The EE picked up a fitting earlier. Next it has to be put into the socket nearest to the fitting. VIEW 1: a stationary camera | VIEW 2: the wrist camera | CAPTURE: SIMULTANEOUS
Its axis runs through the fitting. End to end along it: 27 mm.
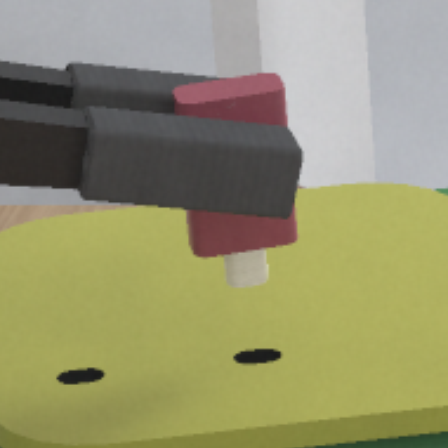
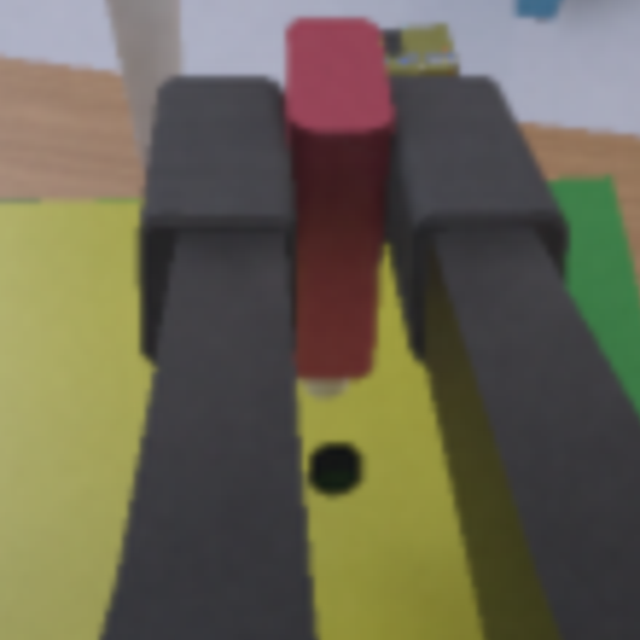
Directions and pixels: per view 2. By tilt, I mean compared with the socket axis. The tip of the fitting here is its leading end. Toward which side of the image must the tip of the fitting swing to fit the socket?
Right
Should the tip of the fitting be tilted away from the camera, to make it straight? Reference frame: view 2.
No
